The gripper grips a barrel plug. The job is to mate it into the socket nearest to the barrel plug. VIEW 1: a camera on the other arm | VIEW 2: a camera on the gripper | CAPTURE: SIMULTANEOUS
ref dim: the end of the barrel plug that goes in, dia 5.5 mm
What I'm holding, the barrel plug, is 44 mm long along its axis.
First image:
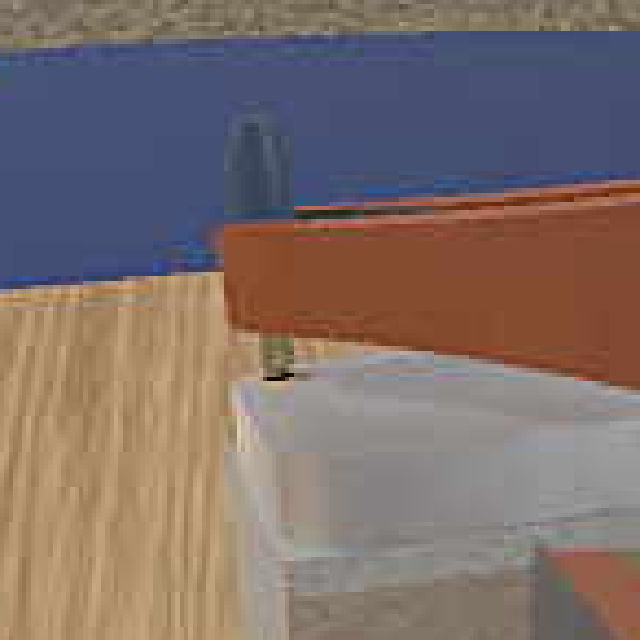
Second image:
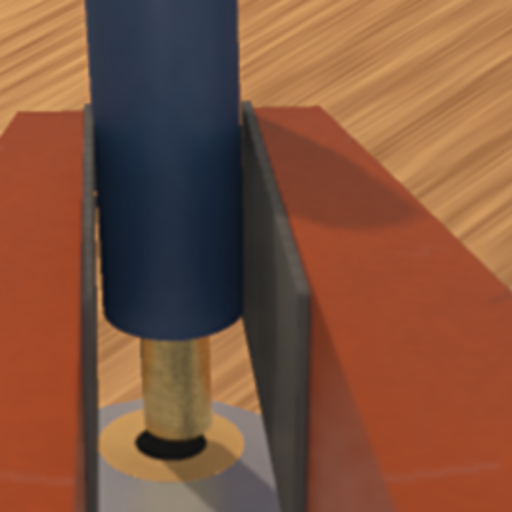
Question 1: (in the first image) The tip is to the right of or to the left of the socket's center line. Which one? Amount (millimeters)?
0.3 mm right
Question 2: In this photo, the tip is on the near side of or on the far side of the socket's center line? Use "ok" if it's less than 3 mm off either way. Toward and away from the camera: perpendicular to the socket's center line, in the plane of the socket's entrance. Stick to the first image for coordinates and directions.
ok
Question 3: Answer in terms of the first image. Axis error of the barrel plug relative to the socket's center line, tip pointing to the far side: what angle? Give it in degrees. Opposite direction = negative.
2
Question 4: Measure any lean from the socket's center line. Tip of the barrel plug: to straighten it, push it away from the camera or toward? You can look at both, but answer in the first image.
Toward
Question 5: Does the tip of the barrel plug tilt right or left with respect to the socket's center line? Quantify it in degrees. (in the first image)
1 deg left
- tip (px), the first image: [278, 370]
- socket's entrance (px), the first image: [278, 377]
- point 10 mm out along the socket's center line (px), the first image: [271, 321]
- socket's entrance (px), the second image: [170, 442]
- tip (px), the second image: [178, 429]
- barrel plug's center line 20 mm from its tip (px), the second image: [169, 200]
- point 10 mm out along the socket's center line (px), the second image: [168, 330]
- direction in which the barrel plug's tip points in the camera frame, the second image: [0.06, 0.93, 0.35]
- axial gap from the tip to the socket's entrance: 1.1 mm
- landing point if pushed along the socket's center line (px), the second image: [178, 441]
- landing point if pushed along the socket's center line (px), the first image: [279, 376]
